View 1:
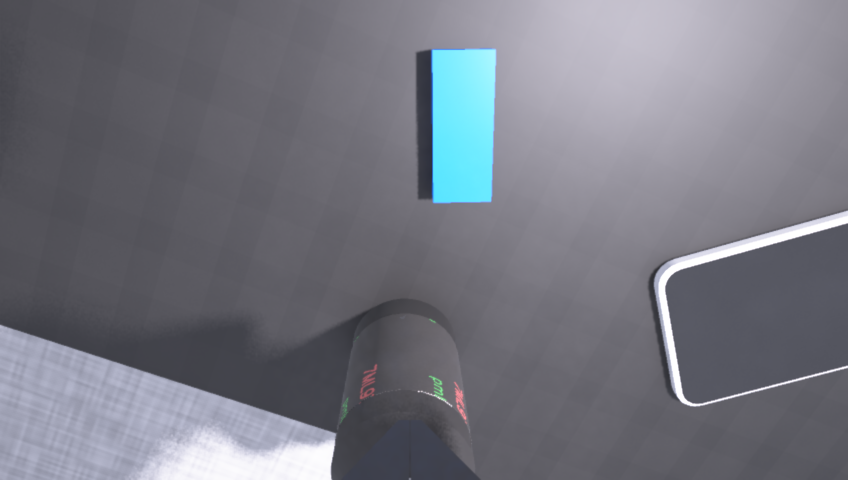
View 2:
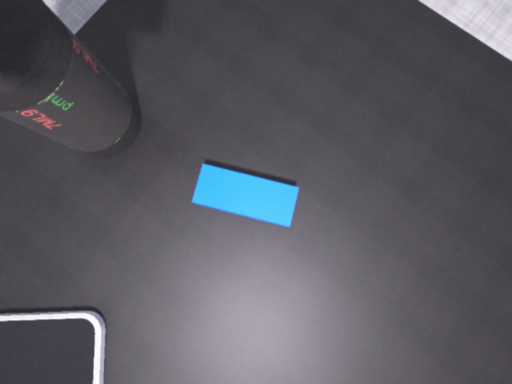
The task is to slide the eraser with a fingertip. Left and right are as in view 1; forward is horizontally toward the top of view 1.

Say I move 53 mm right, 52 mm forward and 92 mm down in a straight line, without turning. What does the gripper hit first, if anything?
Nothing
